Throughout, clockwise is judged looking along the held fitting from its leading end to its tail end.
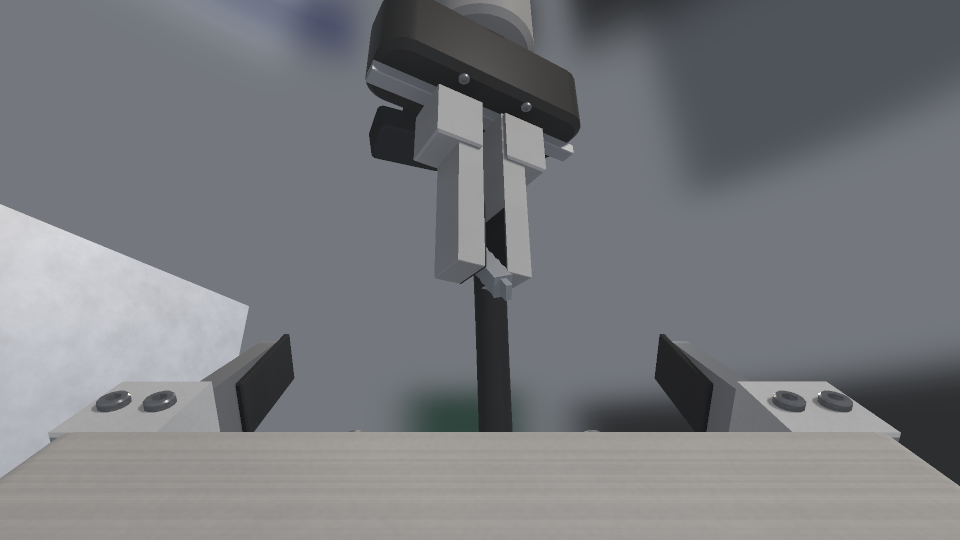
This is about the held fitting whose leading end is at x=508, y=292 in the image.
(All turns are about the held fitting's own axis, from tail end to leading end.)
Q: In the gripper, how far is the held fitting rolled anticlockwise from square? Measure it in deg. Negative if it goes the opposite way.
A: 23.4
